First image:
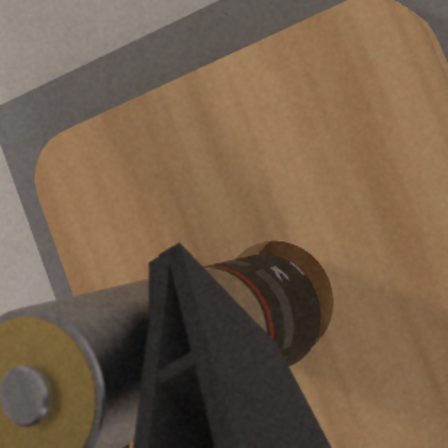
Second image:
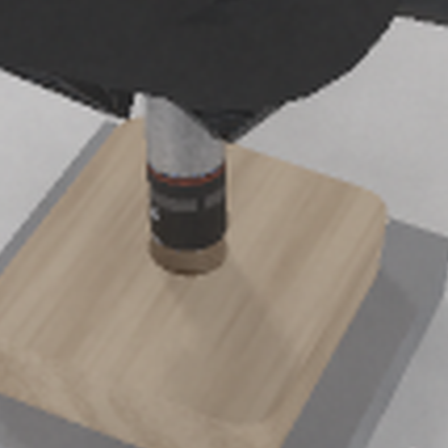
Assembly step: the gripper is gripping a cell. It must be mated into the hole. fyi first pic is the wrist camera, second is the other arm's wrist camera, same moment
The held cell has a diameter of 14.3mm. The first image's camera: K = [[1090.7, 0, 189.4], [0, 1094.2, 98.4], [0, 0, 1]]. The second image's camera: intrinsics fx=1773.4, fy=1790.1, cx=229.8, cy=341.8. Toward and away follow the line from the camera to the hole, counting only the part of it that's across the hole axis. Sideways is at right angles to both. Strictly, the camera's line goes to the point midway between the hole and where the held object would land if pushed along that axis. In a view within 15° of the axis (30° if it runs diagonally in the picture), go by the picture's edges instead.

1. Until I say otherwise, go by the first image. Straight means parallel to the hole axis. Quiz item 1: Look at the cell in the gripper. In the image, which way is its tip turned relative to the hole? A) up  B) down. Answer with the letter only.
B
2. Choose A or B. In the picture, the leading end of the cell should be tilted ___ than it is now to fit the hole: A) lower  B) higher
B
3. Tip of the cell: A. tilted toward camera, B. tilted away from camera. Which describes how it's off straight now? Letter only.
A
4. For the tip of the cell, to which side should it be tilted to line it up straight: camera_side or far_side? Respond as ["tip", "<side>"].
["tip", "far_side"]
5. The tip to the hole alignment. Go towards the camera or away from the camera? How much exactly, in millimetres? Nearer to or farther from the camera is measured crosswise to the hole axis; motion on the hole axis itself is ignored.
0.0 mm
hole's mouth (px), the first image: [276, 298]
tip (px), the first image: [268, 311]
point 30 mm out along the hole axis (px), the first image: [198, 342]
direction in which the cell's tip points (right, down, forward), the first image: [0.46, 0.03, 0.89]
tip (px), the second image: [188, 229]
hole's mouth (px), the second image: [188, 248]
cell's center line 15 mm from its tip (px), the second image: [186, 161]
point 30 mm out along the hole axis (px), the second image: [197, 121]
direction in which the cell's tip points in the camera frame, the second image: [0.01, 0.76, 0.65]
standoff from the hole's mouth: 5.5 mm
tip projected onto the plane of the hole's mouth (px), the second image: [187, 251]
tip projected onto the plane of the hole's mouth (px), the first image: [279, 304]
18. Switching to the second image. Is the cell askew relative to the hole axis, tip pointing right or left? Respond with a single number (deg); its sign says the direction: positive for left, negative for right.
-4.9
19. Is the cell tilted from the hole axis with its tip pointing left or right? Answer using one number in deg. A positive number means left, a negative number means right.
-4.9
